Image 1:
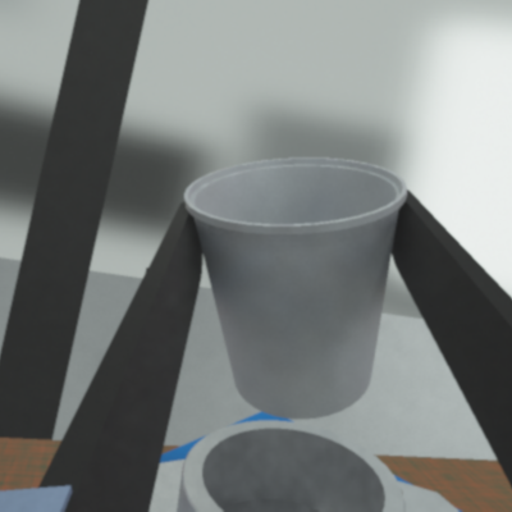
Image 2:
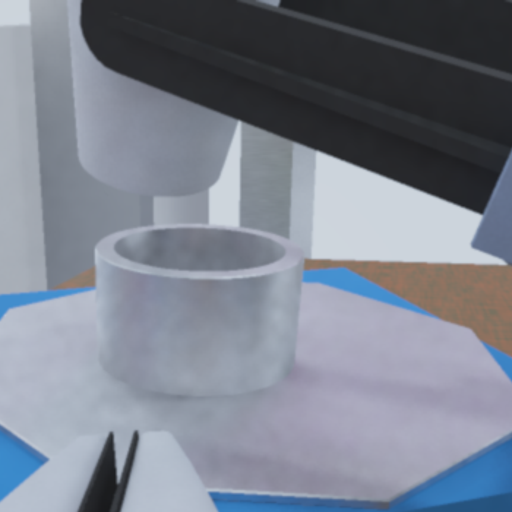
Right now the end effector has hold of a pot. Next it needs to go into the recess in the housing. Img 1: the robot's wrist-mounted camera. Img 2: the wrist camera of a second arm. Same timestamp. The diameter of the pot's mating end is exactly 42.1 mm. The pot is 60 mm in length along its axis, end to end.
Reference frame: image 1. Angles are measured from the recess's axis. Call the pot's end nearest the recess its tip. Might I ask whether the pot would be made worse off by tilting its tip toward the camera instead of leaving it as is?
No
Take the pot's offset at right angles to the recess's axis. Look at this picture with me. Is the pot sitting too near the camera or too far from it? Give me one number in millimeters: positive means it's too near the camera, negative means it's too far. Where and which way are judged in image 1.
-17.4 mm
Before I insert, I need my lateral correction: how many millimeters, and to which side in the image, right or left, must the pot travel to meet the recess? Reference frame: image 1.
2.0 mm, right
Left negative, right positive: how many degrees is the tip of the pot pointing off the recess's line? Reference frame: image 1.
9°
